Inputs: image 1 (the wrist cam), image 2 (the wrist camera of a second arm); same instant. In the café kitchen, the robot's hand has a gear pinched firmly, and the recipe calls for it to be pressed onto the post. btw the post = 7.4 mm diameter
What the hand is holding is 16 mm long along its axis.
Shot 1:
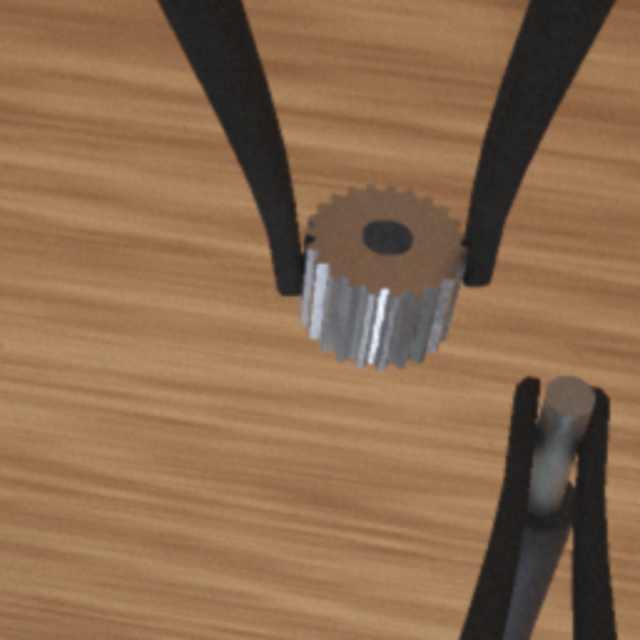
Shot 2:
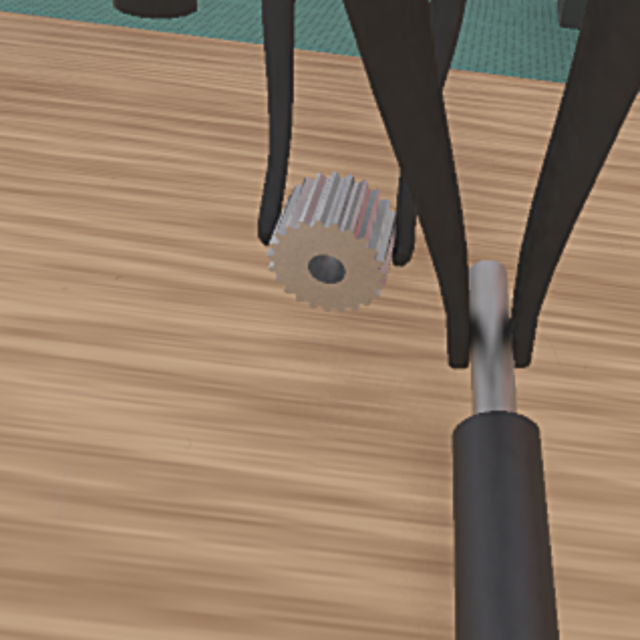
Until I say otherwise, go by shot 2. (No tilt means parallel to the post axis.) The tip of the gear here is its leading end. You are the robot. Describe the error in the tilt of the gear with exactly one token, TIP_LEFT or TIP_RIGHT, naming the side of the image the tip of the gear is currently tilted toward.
TIP_LEFT
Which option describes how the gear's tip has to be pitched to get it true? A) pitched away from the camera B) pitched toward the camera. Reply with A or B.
A
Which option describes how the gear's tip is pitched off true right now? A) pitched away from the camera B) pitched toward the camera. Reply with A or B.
B
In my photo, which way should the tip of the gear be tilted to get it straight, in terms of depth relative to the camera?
Away from the camera
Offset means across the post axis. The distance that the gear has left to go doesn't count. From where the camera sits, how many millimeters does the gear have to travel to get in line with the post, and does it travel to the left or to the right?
31.0 mm, to the right
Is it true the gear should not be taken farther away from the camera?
Yes
